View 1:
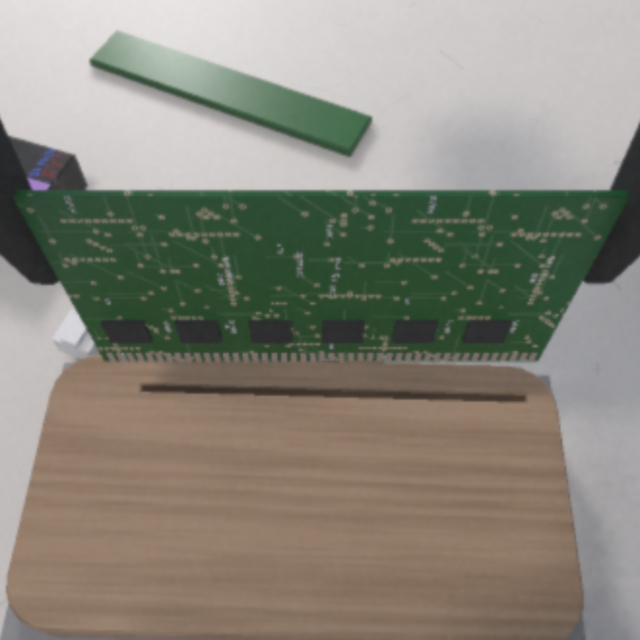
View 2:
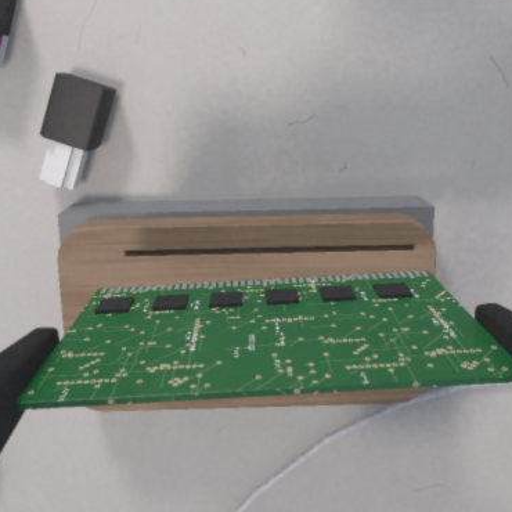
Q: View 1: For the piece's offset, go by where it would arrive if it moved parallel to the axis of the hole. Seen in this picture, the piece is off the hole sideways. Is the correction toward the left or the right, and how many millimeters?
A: Toward the right, 2.8 mm

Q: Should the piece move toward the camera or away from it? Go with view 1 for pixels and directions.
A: away

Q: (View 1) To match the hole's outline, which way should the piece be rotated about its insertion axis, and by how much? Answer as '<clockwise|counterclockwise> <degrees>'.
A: clockwise 2

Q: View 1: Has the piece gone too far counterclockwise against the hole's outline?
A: Yes

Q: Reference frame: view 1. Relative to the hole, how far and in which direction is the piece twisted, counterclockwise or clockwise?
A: It's twisted 2° counterclockwise.
